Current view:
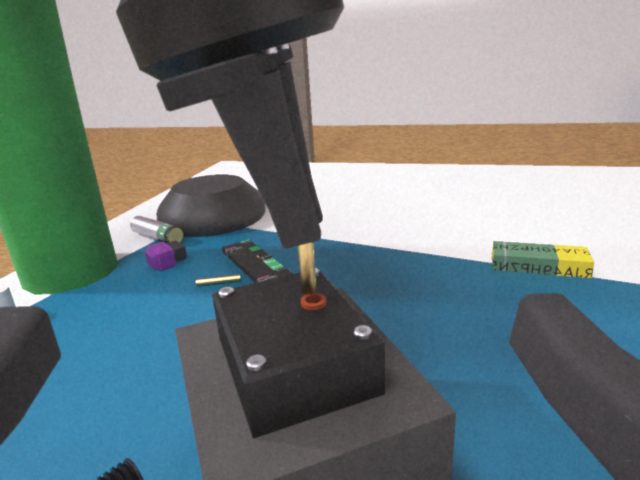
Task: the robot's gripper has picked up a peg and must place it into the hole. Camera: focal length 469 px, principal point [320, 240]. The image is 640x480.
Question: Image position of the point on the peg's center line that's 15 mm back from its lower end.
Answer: [306, 256]

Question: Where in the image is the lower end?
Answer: [309, 290]

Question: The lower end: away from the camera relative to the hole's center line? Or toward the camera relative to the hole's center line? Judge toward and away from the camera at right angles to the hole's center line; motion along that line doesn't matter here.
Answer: Away

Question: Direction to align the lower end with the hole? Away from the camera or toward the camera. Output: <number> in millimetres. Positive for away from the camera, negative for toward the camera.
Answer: -2.9

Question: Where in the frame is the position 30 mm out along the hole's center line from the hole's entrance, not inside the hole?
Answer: [308, 227]

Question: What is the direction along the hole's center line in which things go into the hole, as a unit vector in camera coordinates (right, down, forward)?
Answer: [0.06, 0.92, 0.40]

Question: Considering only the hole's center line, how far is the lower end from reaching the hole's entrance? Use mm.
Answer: 2.3 mm

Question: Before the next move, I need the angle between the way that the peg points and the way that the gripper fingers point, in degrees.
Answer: 12.2 deg

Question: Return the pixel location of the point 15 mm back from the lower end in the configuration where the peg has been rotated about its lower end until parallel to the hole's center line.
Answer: [306, 256]

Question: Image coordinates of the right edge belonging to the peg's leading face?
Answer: [316, 290]

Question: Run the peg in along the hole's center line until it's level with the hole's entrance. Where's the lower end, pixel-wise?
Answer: [309, 295]

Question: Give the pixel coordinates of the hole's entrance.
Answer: [313, 299]

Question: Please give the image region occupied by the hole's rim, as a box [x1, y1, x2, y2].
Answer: [305, 295, 321, 303]

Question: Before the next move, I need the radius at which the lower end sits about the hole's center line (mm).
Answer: 3.2 mm
